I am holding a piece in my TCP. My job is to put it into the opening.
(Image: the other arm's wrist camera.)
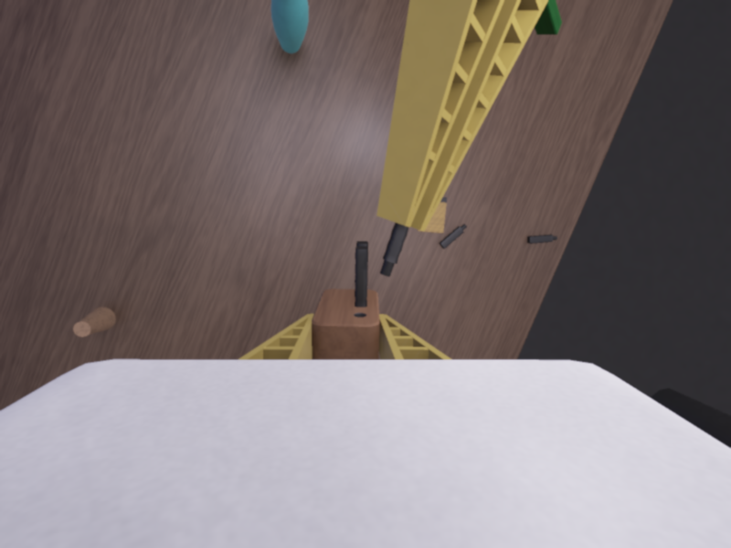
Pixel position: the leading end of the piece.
(384, 274)
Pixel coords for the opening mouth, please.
(360, 315)
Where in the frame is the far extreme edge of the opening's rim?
(360, 313)
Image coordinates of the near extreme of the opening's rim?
(359, 317)
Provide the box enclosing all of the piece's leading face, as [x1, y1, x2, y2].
[379, 272, 390, 276]
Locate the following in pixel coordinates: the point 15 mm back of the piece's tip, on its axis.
(398, 235)
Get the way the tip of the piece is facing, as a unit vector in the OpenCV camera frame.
[-0.31, 0.93, 0.17]
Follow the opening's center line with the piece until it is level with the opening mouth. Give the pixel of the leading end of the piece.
(383, 317)
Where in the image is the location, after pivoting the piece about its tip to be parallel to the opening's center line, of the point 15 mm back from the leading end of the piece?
(386, 233)
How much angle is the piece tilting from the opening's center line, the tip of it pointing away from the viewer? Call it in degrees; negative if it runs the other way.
-4.3
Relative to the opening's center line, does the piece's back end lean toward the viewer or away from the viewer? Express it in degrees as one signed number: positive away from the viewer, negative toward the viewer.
4.3
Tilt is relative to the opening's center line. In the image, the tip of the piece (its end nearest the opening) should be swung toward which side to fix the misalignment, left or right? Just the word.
right
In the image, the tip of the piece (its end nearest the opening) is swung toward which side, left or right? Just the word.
left
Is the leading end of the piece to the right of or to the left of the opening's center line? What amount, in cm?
Right, 0.9 cm
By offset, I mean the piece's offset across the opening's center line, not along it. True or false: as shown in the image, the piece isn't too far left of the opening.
True
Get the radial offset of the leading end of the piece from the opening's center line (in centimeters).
0.9 cm
